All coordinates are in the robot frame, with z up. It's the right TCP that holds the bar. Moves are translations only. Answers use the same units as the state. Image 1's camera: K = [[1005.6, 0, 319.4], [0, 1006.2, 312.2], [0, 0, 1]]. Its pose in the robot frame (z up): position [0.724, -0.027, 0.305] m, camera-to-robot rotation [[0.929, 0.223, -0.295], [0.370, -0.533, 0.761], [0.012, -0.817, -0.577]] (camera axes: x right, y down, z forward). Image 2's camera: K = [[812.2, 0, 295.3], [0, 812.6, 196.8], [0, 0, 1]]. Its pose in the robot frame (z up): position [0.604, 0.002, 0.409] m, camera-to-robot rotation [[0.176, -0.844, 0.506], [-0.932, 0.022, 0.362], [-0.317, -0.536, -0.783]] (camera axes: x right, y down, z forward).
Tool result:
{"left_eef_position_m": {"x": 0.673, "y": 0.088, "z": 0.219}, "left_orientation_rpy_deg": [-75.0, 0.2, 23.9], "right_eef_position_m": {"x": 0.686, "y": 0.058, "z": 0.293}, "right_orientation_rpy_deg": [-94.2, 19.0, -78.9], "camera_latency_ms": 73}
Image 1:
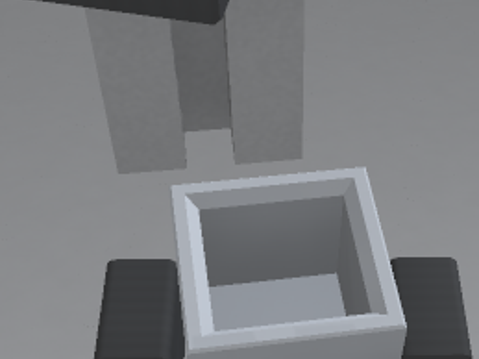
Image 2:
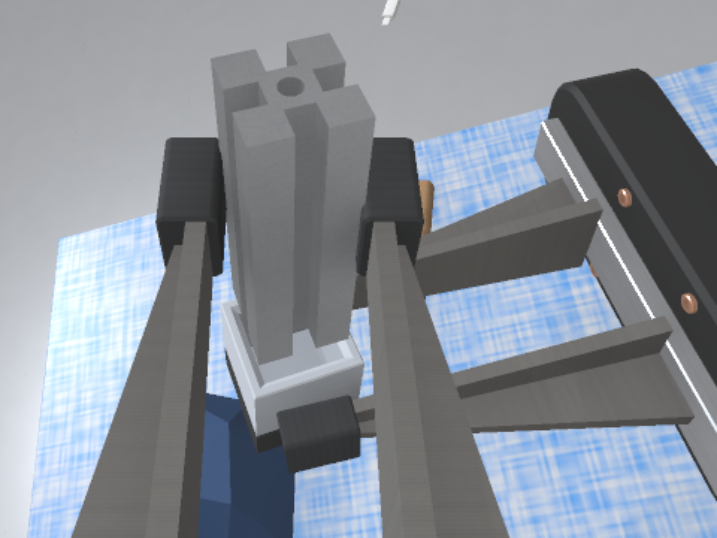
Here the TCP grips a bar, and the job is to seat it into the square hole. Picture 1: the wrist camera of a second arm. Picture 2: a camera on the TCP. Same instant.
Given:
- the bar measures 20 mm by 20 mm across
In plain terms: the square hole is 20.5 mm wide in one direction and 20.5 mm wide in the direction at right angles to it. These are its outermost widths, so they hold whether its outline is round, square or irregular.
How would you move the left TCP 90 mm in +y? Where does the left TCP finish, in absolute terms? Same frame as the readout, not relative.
{"x": 0.673, "y": 0.178, "z": 0.219}
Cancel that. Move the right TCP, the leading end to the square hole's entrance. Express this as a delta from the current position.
{"x": 0.006, "y": 0.009, "z": -0.024}
